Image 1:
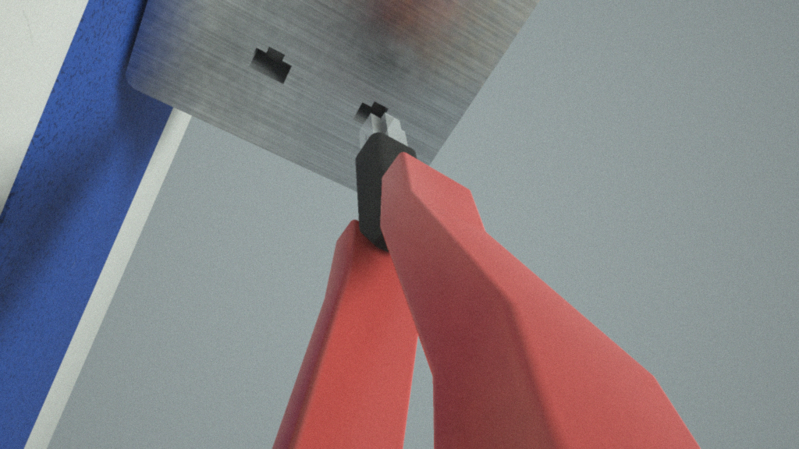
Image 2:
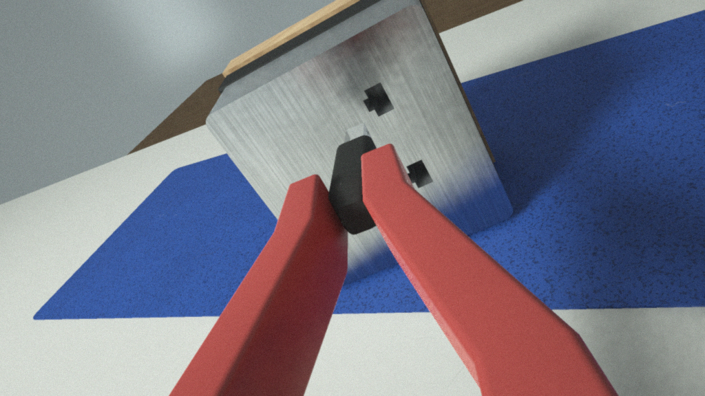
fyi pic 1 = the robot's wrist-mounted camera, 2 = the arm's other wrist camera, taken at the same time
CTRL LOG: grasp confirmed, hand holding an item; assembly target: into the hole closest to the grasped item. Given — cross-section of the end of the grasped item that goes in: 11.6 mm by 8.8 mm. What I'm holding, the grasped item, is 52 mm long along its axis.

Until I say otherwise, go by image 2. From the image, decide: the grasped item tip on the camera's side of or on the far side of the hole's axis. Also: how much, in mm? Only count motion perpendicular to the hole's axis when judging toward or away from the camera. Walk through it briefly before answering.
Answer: Image 2: tip at (362, 140), hole at (379, 99)
Image 1: tip at (382, 130), hole at (373, 118)
Let g be the gap along the axis, d the offset away from image 2's camera, and s the offset to the right in image 2
s ≈ -6.9 mm
In image 2 it looks 12.9 mm out along the axis: 0.38 g + 0.93 d + 0.04 s = 12.9
In image 1 it looks 3.3 mm out along the axis: 0.41 g - 0.7 d + 0.59 s = 3.3
Solving: g = 24.8 mm, d = 4.0 mm
So: 4.0 mm to the far side

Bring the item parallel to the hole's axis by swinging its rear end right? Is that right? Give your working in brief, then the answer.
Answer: Tip at (362, 140)
50 mm back along its center line: (356, 215)
If it were straight, that would be at (364, 227)
The difference has a component of 6.4 px left
At about 3.92 px/mm, that's 6.4 / 3.92 = 1.6 mm
Its rear end leans asin(1.6 / 50) = 2° that way, so its tip points right
So: Yes

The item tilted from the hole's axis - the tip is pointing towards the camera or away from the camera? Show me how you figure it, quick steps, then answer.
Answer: Tip at (362, 140)
50 mm back along its center line: (356, 215)
If it were straight, that would be at (364, 227)
The difference has a component of 12.6 px towards the camera
At about 3.19 px/mm, that's 12.6 / 3.19 = 3.9 mm
Its rear end leans asin(3.9 / 50) = 4° that way, so its tip points away from the camera
So: Away
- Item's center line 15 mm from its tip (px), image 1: (385, 156)
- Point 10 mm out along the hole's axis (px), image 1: (372, 131)
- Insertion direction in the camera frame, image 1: [-0.02, -0.57, 0.82]
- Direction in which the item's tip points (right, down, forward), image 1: [-0.10, -0.60, 0.79]
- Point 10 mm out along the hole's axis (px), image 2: (380, 110)
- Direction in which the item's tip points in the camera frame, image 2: [0.04, -0.48, 0.88]
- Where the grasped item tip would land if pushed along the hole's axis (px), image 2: (361, 111)
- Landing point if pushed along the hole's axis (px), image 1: (382, 97)

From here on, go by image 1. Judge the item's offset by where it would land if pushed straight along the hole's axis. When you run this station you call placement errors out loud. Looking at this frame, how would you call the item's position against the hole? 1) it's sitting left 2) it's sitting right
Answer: 2

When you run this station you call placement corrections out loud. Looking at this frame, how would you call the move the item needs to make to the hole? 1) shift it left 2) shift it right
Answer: 1
